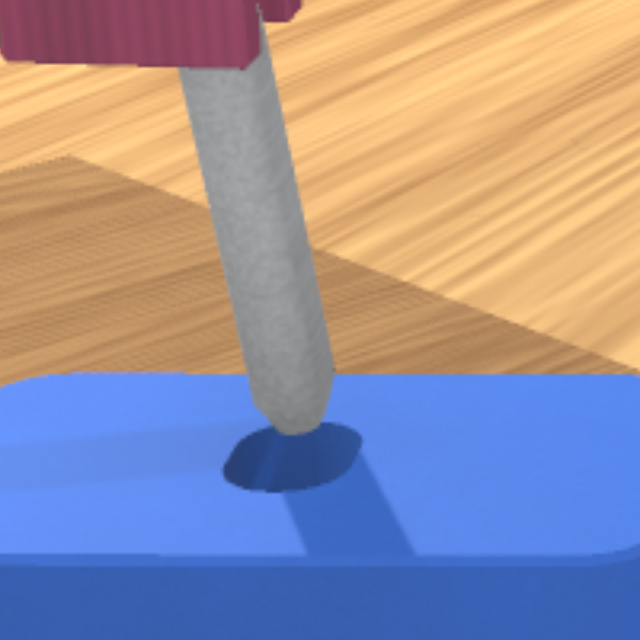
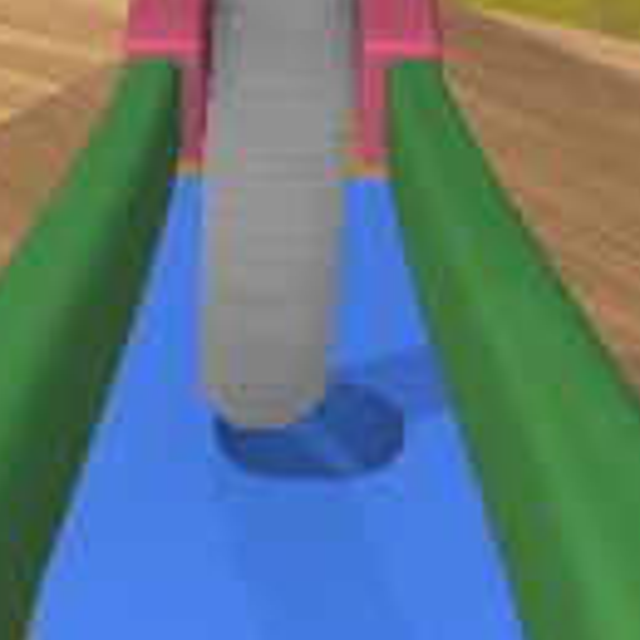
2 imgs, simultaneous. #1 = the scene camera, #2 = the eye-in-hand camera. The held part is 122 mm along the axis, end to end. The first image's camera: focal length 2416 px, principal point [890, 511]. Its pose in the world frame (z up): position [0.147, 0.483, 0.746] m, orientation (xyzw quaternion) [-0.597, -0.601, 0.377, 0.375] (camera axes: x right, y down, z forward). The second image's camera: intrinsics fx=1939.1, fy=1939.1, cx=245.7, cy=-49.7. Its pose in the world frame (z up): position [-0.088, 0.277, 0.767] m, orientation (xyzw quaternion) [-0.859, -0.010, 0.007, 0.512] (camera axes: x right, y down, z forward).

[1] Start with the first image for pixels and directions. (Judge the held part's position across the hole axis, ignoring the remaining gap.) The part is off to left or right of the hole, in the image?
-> Right

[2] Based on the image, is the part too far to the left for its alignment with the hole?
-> No

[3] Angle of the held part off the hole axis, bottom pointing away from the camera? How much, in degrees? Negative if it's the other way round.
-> 1

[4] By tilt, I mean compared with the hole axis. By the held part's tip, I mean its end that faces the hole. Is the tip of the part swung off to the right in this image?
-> Yes.

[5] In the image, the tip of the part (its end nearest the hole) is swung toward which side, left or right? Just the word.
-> right

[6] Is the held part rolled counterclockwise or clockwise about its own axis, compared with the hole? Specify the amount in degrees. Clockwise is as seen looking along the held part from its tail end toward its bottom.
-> 0°

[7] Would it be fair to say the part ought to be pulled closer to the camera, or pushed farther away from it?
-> pulled

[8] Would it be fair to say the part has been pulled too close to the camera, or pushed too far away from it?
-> pushed

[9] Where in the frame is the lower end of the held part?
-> [302, 419]

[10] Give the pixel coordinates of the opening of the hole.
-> [293, 455]

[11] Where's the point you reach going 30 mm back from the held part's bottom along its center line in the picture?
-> [245, 155]

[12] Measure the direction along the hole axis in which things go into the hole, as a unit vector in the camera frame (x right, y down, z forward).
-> [0.00, 0.90, 0.44]

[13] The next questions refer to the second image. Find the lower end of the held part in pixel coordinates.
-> [259, 410]

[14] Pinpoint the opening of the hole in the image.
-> [309, 428]

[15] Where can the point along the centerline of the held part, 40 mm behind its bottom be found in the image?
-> [281, 70]

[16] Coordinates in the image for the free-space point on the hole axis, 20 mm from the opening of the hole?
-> [312, 260]

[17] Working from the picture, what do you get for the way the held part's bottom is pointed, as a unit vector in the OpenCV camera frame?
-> [-0.04, 0.84, 0.54]

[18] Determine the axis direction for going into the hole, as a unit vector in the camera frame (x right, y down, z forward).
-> [0.00, 0.88, 0.48]

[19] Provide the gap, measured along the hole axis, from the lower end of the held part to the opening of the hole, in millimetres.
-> 2.1 mm

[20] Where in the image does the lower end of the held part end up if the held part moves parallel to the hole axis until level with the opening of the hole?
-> [259, 427]

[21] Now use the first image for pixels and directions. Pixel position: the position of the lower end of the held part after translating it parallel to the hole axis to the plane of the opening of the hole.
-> [304, 437]
